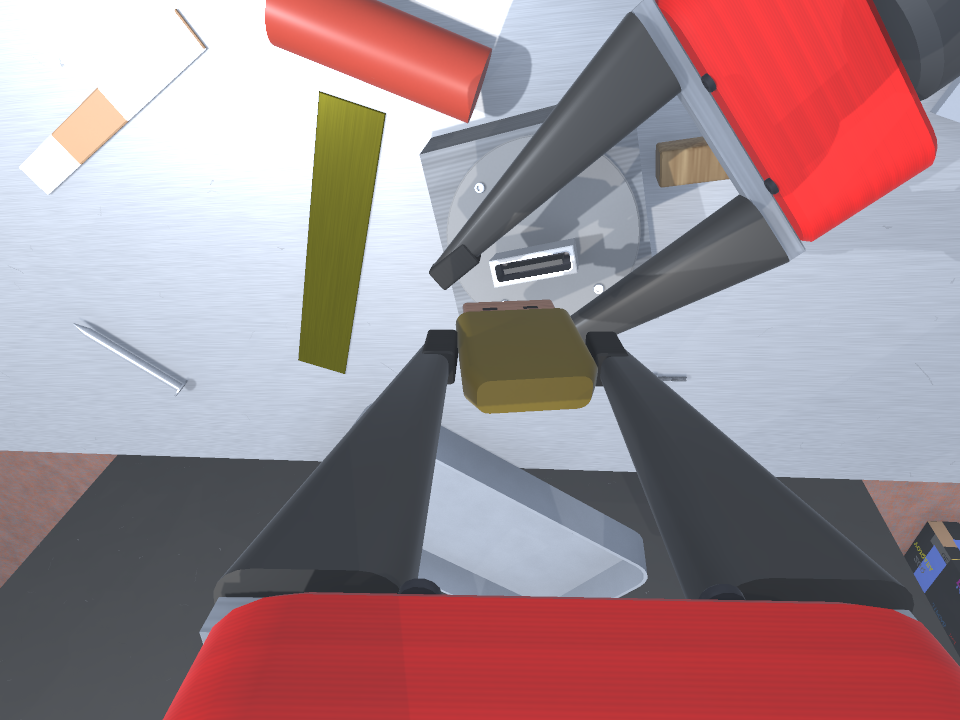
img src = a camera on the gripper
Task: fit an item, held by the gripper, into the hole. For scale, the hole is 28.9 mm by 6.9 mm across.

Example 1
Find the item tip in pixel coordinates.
[507, 310]
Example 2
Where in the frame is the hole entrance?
[532, 267]
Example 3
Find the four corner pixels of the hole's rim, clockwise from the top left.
[494, 265], [569, 251], [572, 269], [497, 282]
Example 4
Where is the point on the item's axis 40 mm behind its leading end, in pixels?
[530, 380]
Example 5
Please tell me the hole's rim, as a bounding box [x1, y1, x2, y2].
[494, 251, 572, 282]
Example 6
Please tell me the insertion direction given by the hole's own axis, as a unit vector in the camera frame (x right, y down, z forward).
[0.20, -0.37, 0.91]
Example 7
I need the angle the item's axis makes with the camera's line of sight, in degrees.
28 degrees
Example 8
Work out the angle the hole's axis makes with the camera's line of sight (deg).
13 degrees
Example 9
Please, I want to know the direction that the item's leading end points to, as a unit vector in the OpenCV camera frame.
[-0.10, -0.52, 0.85]
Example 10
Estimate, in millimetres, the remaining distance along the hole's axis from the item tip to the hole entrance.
Hard to tell when looking along the axis: probably 29 to 50 mm. A side view would settle it.
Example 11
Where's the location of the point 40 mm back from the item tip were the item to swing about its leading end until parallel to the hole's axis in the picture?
[483, 355]
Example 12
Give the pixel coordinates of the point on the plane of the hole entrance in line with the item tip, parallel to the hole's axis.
[523, 280]
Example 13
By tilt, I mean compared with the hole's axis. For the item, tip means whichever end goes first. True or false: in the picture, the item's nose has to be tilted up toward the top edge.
False
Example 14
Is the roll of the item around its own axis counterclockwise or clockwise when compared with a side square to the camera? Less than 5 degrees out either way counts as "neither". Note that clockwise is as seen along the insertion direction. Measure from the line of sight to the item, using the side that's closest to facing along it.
Clockwise
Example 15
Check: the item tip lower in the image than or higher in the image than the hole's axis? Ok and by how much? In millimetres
Lower, 5 mm
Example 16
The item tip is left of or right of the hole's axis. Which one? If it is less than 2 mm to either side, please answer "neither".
Left
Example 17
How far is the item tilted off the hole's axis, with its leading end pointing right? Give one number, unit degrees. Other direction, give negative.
-17
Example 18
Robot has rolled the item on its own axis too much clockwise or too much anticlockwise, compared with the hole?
clockwise
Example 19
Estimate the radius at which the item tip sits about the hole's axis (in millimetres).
6 mm
